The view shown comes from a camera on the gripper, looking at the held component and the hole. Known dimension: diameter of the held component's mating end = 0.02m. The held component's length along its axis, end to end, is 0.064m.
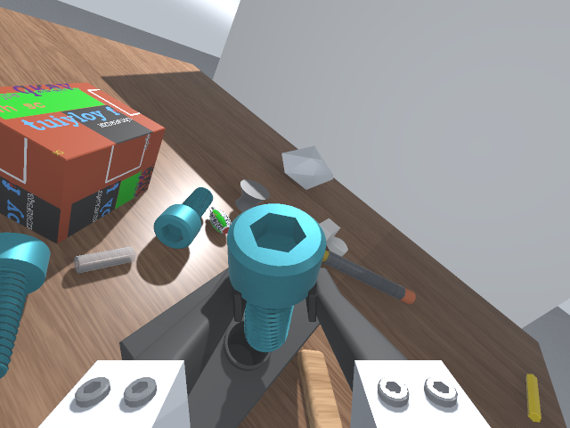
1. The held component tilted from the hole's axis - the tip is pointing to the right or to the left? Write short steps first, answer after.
Tip at (266, 331)
50 mm back along its center line: (274, 261)
If it were straight, that would be at (308, 273)
The difference has a component of 32.9 px to the left
At about 2.8 px/mm, that's 32.9 / 2.8 = 11.8 mm
Its tail end leans asin(11.8 / 50) = 14° that way, so its tip points to the right
Answer: Right

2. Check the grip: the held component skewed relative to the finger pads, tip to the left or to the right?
Left

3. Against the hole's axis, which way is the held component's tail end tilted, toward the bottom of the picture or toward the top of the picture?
Up

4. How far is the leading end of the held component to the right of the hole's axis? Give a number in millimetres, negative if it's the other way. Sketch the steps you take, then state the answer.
Tip at (266, 331), hole at (249, 341)
Gap along the axis ≈ 8.2 mm
Pushed straight in, it lands at (261, 338)
Its miss has a component of 11.3 px to the right
Scale that way ≈ 2.07 px/mm
Offset = 11.3 / 2.07 = 5.5 mm
Answer: +5.5

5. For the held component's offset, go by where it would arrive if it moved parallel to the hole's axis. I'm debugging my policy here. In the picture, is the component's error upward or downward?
Upward

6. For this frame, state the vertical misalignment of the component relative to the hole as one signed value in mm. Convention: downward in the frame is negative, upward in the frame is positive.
+2.3 mm
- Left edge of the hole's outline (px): (227, 338)
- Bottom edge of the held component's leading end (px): (265, 351)
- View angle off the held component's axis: 26°
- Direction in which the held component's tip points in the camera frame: [-0.10, 0.75, 0.65]
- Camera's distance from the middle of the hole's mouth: 14.6 cm
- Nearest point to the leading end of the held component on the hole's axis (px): (254, 334)
